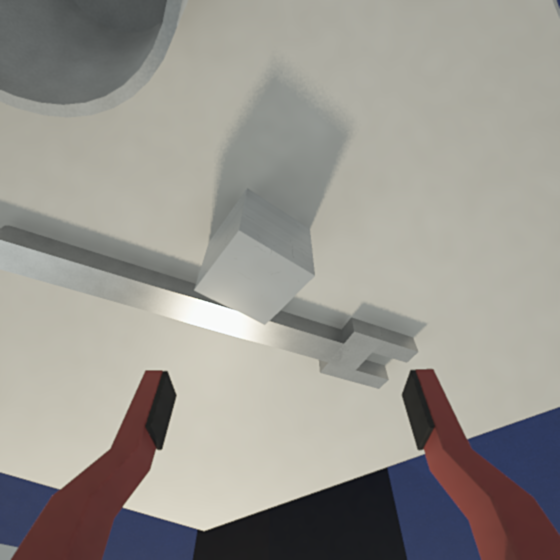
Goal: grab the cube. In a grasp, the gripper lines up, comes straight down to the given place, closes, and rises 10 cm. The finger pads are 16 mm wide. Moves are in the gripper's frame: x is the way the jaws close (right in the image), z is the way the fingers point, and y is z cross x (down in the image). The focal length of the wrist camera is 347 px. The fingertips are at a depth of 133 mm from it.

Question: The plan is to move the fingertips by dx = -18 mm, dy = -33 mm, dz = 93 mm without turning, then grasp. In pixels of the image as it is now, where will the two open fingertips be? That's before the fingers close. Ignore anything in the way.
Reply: (169, 196) and (337, 193)

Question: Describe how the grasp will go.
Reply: A finger catches its edge, and pushes it aside.

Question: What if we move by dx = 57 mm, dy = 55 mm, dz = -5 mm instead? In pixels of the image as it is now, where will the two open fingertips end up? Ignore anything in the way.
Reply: (315, 460) and (506, 461)

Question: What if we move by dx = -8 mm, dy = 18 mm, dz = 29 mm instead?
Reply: (179, 352) and (364, 351)
